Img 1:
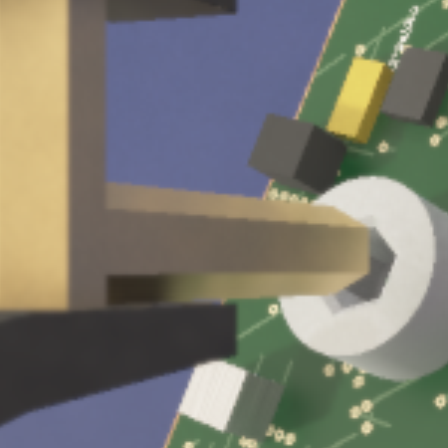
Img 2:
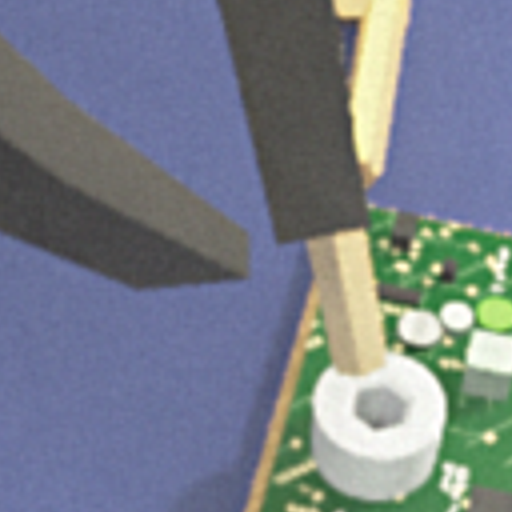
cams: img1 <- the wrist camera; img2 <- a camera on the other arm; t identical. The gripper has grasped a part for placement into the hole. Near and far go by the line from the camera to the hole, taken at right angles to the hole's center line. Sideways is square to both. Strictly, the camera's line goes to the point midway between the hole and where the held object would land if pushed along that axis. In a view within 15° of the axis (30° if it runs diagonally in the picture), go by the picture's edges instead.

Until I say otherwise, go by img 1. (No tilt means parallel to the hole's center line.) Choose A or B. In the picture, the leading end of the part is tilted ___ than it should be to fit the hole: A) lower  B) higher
B

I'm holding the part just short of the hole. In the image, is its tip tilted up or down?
Up

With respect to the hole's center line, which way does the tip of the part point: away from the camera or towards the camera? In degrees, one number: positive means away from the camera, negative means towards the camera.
18

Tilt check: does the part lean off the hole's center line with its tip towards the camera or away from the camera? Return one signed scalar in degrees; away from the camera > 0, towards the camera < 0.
18

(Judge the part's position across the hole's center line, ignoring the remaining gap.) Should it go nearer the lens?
No

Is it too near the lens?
Yes

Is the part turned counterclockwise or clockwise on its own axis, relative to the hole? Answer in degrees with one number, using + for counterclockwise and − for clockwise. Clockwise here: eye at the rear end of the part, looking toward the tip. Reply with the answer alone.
16

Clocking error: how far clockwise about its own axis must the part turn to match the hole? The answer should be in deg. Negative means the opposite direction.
16

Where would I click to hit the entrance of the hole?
(354,264)

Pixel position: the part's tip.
(335,250)

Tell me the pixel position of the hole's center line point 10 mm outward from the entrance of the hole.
(305,239)

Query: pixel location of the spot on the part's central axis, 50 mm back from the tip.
(84,242)

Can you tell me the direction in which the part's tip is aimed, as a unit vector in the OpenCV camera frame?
[0.36, 0.00, 0.93]

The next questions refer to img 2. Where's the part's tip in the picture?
(361,364)

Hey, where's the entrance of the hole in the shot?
(379,403)

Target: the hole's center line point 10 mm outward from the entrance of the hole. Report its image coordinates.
(385,366)

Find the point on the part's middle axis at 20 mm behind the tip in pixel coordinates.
(339,256)

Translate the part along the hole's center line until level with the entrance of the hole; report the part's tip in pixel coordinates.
(357,398)

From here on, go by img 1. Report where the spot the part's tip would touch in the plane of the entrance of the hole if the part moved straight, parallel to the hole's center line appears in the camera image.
(379,273)
